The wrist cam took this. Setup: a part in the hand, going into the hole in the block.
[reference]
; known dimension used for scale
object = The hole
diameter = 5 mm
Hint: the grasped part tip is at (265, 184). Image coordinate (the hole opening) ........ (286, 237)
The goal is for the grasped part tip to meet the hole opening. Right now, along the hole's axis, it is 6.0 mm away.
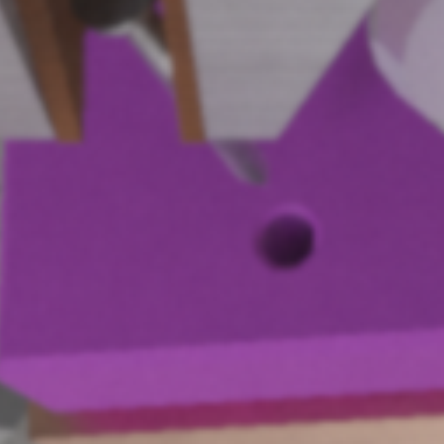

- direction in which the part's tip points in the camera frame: [0.25, 0.20, 0.95]
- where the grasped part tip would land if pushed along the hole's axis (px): (285, 206)
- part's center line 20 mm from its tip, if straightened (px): (188, 95)

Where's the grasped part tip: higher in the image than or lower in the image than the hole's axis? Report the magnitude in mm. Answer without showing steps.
2.8 mm higher

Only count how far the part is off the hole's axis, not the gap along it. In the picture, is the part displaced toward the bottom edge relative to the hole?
No

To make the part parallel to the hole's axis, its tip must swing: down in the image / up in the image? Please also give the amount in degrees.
0°

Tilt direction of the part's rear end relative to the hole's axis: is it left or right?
right

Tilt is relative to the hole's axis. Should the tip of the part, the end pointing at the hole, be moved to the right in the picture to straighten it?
Yes
